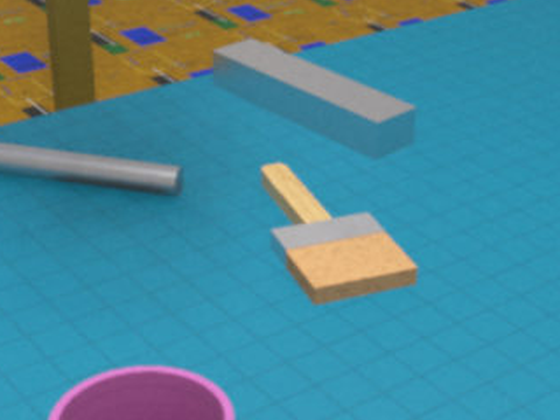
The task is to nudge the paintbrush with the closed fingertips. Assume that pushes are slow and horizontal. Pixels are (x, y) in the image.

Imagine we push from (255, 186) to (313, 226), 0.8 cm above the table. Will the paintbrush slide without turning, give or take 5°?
No
